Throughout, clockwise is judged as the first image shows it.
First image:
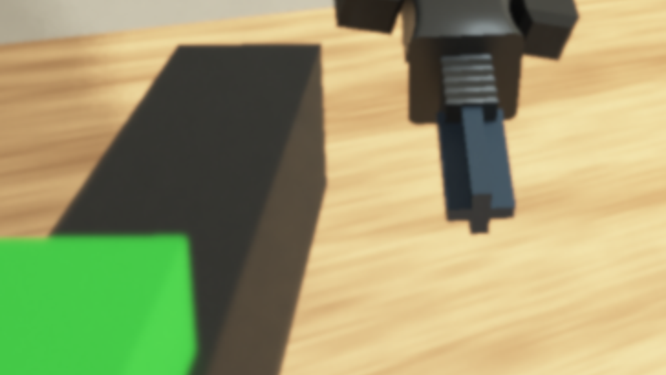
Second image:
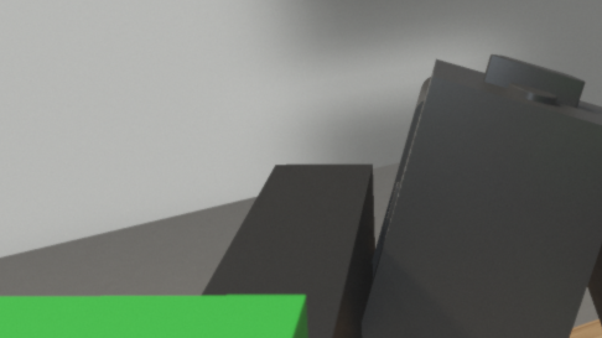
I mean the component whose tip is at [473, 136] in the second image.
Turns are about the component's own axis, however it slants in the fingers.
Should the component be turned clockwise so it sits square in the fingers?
Yes
